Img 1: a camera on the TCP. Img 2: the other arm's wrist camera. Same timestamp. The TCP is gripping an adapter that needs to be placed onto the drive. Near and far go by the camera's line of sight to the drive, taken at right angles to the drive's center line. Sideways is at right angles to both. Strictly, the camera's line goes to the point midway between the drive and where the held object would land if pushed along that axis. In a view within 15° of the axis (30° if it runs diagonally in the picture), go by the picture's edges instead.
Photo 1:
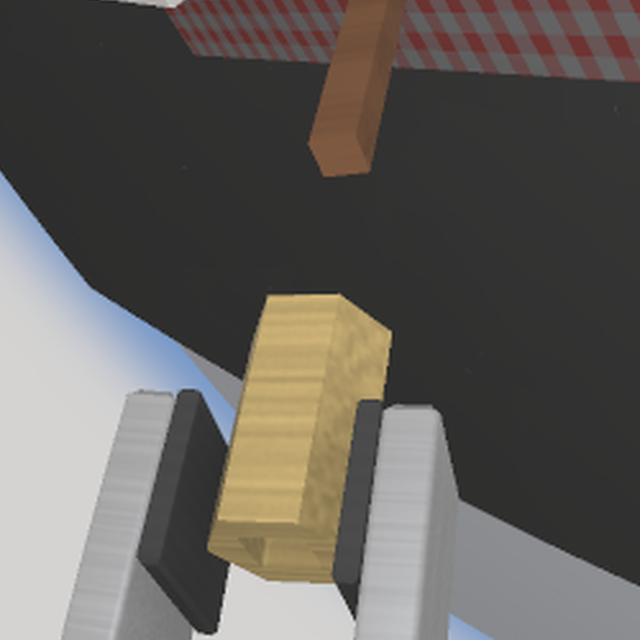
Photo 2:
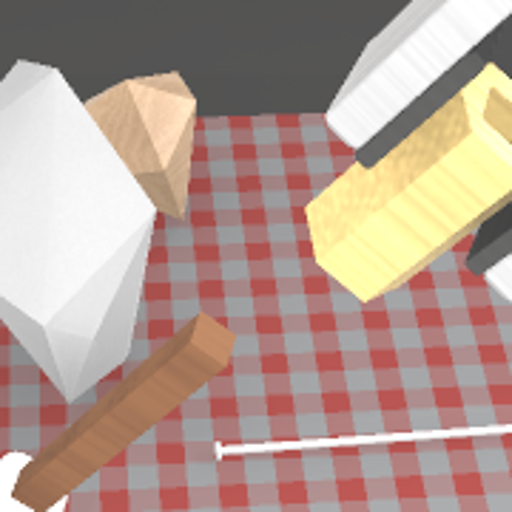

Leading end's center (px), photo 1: (322, 332)
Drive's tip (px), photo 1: (339, 156)
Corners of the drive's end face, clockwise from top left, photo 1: (307, 141), (355, 135), (371, 171), (324, 177)
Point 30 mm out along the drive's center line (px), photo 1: (294, 356)
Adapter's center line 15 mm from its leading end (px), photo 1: (299, 451)
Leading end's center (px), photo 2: (351, 248)
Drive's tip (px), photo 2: (213, 339)
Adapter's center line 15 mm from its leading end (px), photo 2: (435, 179)
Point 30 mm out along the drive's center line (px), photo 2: (356, 219)
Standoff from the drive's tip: 26.5 mm
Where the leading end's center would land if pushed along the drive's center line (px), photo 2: (226, 351)
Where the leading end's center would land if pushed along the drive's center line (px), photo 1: (358, 158)
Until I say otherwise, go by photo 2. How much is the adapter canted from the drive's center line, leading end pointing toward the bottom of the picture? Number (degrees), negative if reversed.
0
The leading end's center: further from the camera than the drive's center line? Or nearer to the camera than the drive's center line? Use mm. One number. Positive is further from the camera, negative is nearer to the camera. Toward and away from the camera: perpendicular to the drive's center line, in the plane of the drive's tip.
0.3
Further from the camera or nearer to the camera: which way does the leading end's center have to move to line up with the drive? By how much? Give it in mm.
0.3 mm nearer
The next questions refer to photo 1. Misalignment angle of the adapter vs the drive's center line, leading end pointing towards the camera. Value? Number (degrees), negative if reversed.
0
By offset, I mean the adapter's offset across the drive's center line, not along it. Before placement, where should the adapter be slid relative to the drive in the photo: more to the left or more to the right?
It should be slid more to the left.
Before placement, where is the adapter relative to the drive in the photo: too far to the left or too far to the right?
It's too far to the right.
